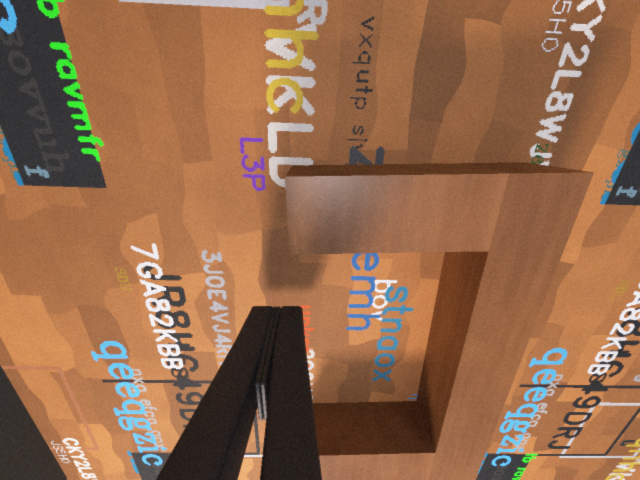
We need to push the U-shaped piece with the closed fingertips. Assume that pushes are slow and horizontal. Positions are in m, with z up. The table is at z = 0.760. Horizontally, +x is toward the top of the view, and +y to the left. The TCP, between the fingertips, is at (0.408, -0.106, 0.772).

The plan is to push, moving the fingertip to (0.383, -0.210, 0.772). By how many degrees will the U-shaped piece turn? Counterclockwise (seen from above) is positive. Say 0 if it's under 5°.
0

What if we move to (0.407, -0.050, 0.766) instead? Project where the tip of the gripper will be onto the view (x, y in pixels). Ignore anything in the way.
(160, 315)

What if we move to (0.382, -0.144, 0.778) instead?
(359, 371)

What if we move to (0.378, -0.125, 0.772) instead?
(318, 368)
